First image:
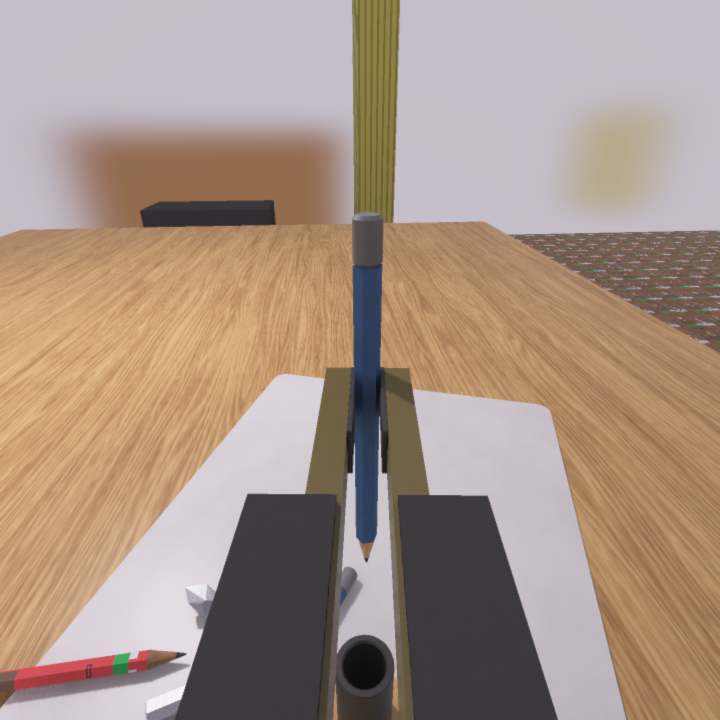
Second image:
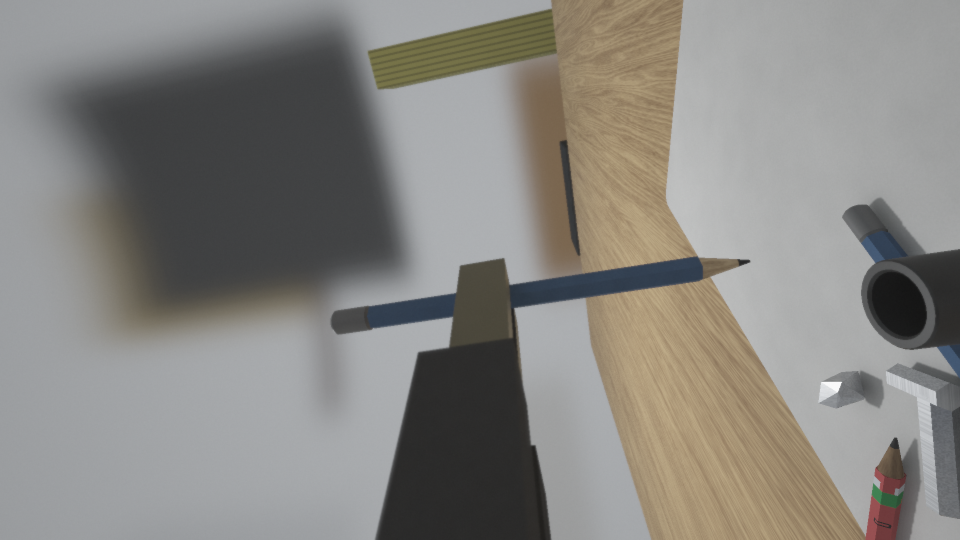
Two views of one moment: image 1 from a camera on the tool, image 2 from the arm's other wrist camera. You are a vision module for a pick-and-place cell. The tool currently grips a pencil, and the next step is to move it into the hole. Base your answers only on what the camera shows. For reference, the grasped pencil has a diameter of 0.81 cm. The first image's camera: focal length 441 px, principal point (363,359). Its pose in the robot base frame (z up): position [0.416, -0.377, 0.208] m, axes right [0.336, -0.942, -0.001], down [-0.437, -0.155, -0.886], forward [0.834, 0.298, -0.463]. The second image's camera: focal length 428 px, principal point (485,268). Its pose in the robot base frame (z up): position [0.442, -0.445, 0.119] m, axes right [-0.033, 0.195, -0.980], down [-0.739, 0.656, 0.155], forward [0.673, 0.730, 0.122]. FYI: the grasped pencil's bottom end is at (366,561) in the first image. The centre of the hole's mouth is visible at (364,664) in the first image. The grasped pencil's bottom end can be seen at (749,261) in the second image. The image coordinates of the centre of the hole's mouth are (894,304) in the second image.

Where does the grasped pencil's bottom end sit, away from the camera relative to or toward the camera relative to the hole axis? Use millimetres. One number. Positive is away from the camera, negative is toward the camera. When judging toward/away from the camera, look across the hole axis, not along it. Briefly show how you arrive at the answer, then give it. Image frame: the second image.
The second image: leading end at (749,261), hole at (894,304)
The first image: leading end at (366,561), hole at (364,664)
Let g be the gap along the axis, d the offset away from the second image's camera, and s the offset downward in the second image
s ≈ -16.4 mm
In the second image it looks 27.5 mm out along the axis: 0.82 g + 0.58 d + 0.04 s = 27.5
In the first image it looks 0.7 mm across the axis (right is positive): -0.58 d - 0.81 s = 0.7
Solving: g = 19.0 mm, d = 21.7 mm
Answer: +21.7
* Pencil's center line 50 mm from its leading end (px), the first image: (366,462)
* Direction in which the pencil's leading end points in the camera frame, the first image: [0.00, 0.89, 0.46]
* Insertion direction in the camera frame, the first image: [0.00, 0.89, 0.46]
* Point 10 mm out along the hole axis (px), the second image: (848,310)
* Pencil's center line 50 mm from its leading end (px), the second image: (579,286)
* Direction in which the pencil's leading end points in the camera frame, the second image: [0.98, -0.16, -0.12]
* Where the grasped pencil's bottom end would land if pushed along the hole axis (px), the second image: (819,250)
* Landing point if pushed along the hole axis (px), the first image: (366,593)
